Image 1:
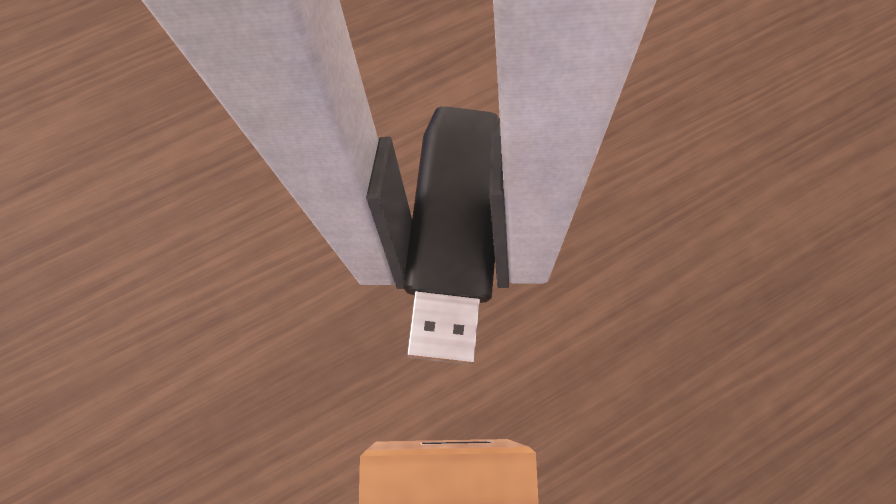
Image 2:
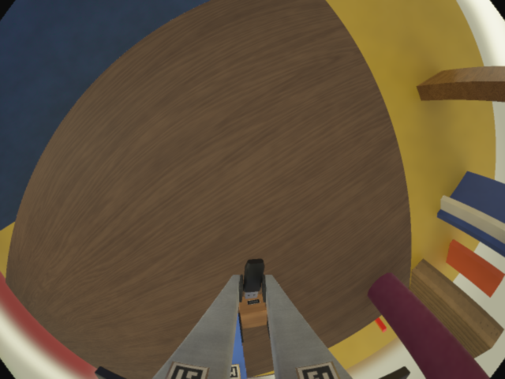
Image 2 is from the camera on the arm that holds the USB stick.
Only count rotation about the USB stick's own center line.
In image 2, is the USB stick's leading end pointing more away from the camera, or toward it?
Away
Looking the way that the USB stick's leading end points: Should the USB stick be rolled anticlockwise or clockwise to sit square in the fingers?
Clockwise
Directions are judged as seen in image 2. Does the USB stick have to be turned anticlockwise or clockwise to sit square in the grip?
Clockwise
